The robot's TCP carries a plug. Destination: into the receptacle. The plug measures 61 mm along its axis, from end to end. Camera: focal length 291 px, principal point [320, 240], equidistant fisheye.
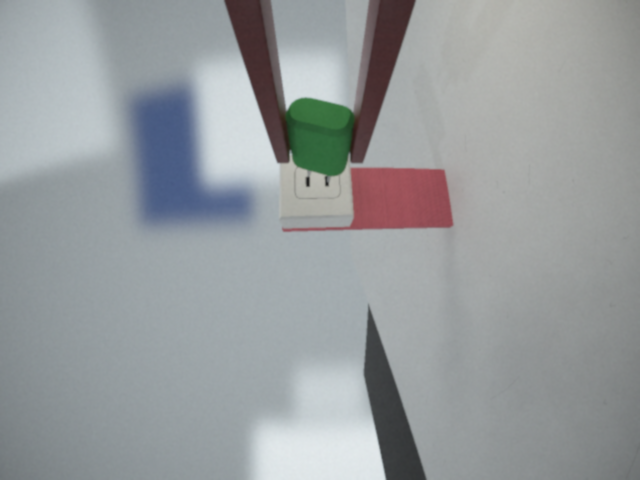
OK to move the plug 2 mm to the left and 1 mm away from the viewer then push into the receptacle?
No. Tilt the plug's back end 3.6 deg toward the viewer, pivoting on its tip. Twist it 19.6 deg anticlockwise, as seen from its back end. Then make that move, and push it straight in.
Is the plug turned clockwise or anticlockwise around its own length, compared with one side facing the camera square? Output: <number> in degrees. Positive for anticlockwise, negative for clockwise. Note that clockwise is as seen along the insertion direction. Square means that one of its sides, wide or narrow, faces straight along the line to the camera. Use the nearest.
-17.8
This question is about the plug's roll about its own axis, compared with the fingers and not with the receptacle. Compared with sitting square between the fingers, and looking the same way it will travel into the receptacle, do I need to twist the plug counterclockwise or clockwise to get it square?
counterclockwise
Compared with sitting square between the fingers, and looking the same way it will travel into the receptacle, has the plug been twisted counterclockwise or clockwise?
clockwise
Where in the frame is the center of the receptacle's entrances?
[317, 181]
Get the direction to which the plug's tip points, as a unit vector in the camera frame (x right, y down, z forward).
[0.00, 0.26, 0.97]
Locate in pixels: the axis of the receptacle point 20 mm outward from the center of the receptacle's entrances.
[317, 168]
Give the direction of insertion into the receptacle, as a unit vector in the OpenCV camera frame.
[-0.01, 0.20, 0.98]
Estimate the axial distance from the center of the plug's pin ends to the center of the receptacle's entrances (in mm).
12
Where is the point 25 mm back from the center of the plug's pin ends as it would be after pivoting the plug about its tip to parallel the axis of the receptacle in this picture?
[320, 156]
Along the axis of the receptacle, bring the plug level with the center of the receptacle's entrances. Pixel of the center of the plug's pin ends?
[319, 182]
